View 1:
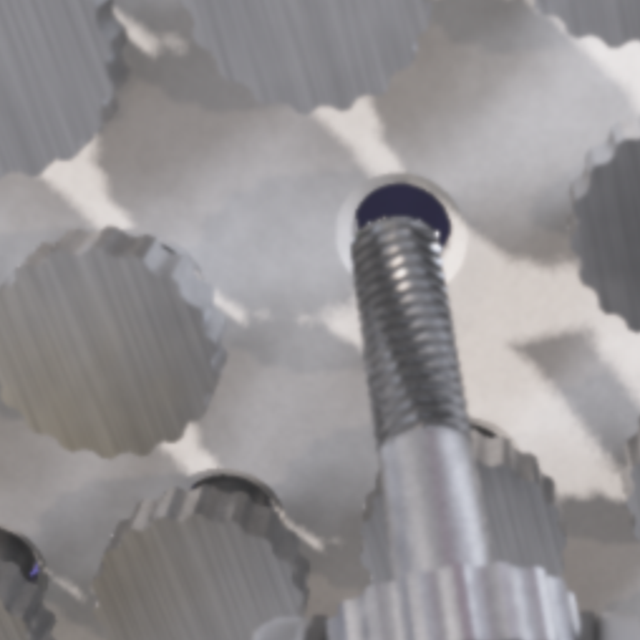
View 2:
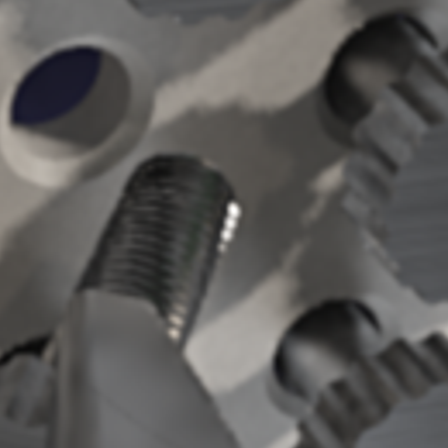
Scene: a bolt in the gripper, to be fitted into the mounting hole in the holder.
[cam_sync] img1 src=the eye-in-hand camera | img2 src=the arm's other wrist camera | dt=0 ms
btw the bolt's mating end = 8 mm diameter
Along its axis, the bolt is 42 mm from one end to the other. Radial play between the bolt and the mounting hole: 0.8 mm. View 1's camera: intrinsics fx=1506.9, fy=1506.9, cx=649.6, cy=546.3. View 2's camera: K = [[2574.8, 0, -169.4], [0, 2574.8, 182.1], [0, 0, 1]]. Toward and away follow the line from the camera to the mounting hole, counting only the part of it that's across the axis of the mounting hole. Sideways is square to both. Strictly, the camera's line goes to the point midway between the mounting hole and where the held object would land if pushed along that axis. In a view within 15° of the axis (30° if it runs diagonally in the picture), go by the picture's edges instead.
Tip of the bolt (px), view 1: [394, 243]
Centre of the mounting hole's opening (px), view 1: [401, 236]
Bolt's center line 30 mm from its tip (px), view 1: [440, 551]
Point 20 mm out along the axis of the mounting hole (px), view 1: [390, 308]
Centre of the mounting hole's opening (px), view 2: [77, 112]
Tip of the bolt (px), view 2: [181, 199]
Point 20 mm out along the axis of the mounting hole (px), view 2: [194, 260]
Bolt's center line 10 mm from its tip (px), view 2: [149, 272]
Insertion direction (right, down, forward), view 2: [-0.31, -0.50, 0.81]
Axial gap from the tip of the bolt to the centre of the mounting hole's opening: 11.7 mm
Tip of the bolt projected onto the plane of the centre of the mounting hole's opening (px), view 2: [113, 116]
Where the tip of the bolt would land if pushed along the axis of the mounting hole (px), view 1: [400, 205]
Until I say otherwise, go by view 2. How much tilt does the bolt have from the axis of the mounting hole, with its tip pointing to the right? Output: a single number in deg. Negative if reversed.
28
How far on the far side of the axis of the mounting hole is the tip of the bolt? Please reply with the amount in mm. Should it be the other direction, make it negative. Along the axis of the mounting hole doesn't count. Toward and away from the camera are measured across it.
2.4
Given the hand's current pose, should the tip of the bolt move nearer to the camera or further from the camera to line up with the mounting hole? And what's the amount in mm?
Nearer, 2.4 mm
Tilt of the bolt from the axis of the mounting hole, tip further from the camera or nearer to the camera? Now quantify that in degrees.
Further, 25°
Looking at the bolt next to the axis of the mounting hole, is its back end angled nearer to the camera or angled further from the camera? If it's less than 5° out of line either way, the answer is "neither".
Nearer
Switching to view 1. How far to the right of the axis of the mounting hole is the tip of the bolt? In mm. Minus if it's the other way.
-0.6
